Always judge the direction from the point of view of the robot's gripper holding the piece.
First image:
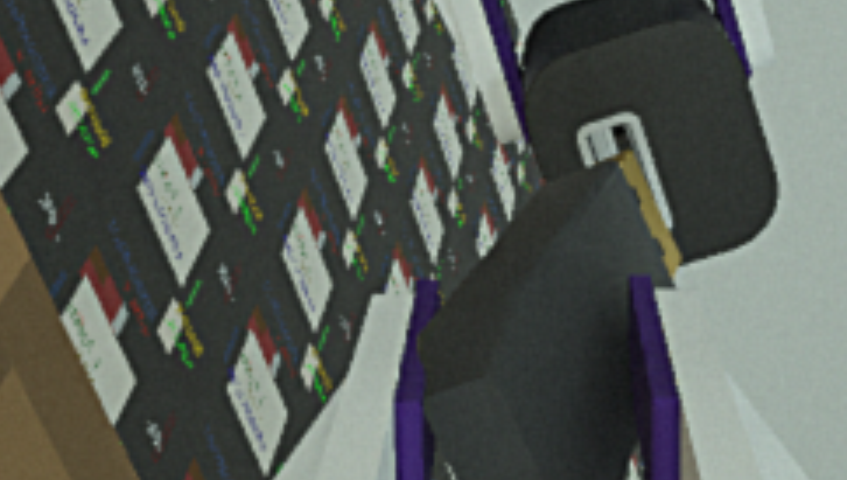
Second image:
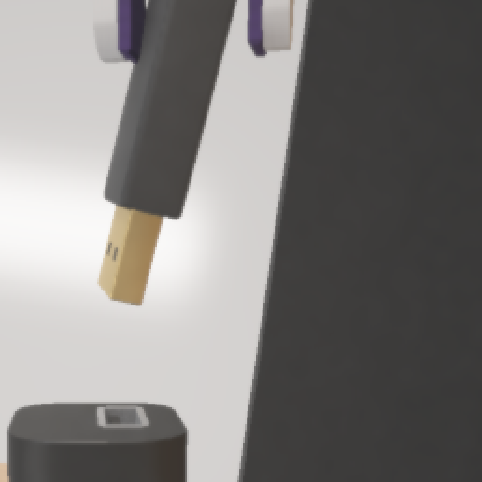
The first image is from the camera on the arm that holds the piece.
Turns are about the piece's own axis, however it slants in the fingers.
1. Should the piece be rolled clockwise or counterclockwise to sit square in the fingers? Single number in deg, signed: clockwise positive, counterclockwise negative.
24
